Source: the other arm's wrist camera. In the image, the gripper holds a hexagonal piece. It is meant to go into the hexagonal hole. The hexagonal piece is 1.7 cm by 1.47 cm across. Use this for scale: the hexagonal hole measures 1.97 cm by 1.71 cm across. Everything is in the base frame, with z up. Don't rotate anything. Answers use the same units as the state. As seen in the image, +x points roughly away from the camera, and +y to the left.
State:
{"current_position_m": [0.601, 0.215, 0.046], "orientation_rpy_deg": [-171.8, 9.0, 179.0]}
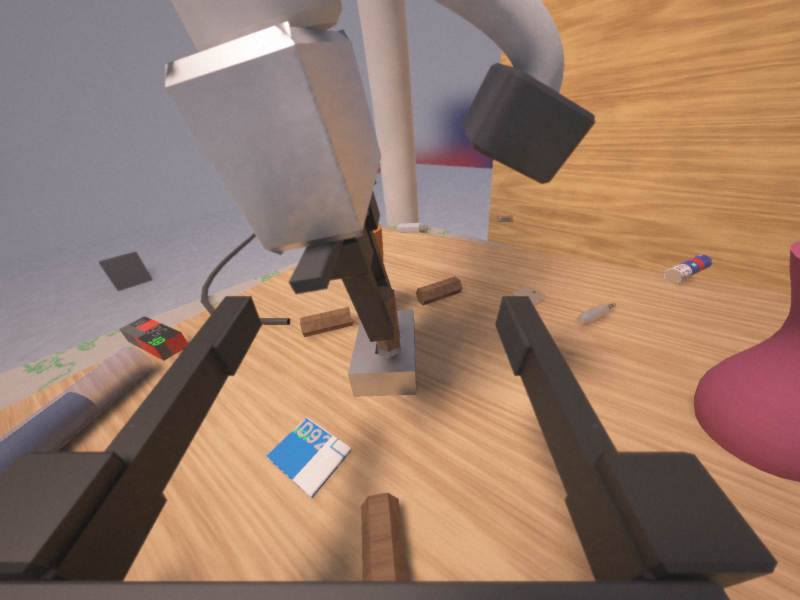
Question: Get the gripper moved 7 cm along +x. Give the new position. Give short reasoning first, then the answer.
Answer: Now at [0.601, 0.215, 0.046]
Move by [0.070, 0.000, 0.000]
x: 0.601 + 0.070 = 0.671
y: 0.215 + 0.000 = 0.215
z: 0.046 + 0.000 = 0.046
Answer: [0.671, 0.215, 0.046]
